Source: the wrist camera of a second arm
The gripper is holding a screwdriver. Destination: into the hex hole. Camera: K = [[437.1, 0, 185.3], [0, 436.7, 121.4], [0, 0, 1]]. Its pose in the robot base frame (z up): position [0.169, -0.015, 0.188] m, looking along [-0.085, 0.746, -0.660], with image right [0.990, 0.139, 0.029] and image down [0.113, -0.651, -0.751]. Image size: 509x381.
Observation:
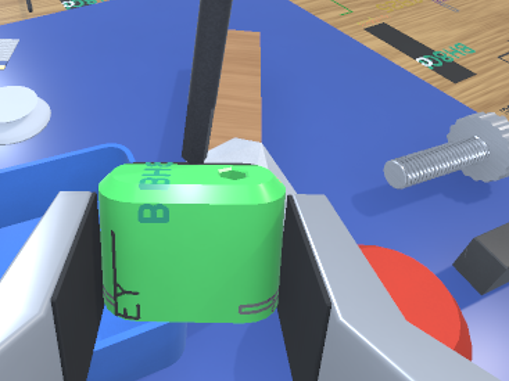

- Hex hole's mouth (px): [233, 173]
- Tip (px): [194, 158]
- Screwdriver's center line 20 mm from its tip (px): [211, 37]
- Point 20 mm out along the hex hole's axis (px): [238, 35]
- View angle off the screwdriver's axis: 54°
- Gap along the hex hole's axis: 0.6 mm
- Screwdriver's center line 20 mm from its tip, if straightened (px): [195, 28]
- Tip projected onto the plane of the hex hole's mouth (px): [194, 161]
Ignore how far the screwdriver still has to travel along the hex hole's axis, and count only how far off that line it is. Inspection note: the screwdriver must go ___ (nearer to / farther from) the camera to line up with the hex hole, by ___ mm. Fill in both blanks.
Nearer to, 4.3 mm
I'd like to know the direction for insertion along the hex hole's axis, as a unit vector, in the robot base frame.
[0.08, -0.43, -0.90]
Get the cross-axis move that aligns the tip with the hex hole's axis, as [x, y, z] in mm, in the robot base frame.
[6.2, -3.4, 2.2]
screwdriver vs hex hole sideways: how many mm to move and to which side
6.0 mm, right
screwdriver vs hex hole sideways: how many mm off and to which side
6.0 mm, left
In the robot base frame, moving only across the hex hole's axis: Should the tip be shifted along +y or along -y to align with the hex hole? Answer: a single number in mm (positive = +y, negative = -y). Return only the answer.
-3.4
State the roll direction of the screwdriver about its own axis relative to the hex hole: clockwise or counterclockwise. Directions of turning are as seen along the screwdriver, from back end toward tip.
Clockwise
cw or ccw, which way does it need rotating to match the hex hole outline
ccw
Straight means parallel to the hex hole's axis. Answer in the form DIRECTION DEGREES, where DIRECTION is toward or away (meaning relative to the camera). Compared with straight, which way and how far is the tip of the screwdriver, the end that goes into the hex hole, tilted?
away 16
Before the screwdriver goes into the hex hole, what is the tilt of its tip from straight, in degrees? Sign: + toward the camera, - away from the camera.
-16°
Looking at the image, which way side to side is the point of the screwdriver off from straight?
Left
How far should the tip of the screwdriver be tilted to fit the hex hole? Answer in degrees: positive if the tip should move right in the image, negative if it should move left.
+7°
